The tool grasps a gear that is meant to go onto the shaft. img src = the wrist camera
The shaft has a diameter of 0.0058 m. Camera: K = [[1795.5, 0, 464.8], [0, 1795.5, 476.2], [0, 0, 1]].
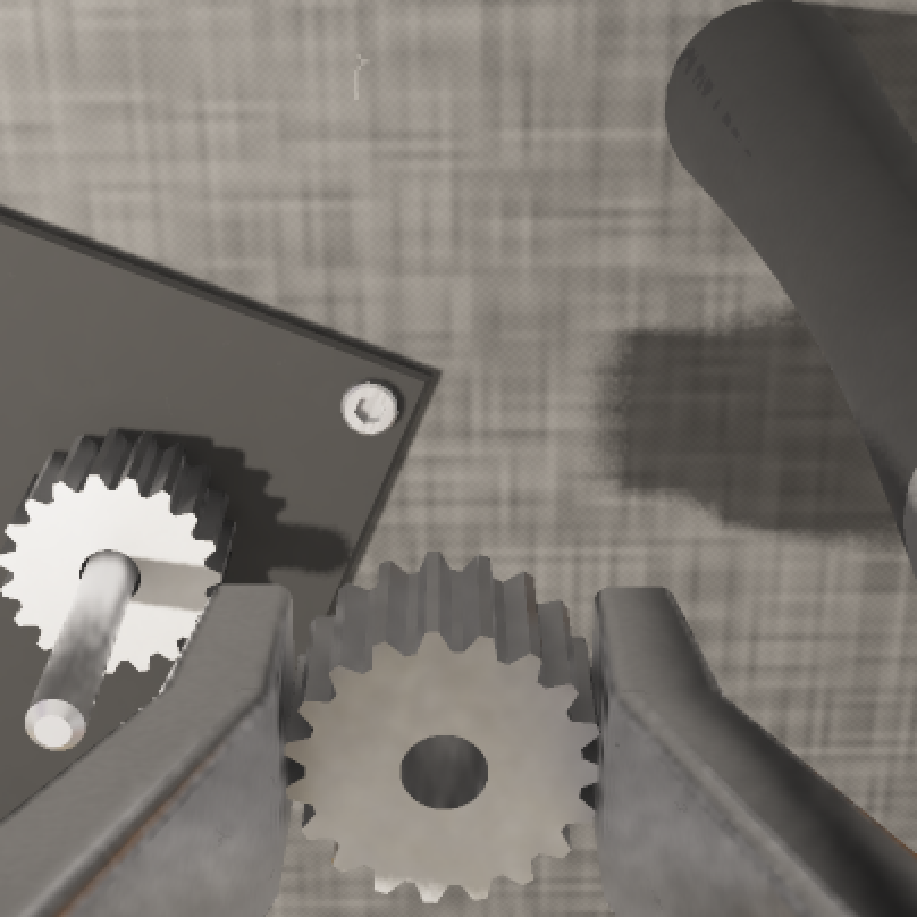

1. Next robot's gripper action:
Shift the gear 33 mm left and 23 mm farther from the camera. Then guide it straight on.

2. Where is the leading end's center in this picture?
(444, 683)

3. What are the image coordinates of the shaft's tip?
(52, 731)

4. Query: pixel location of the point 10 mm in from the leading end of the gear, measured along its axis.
(444, 749)

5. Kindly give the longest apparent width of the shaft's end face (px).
38

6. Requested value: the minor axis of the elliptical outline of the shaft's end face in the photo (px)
31

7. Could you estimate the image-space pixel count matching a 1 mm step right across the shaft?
10.7

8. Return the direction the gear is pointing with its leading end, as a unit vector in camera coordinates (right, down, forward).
[-0.01, -0.41, 0.91]

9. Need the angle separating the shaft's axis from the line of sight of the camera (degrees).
34

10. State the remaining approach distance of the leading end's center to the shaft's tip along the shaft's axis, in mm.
16 mm

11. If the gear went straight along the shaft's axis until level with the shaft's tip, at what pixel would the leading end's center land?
(445, 593)
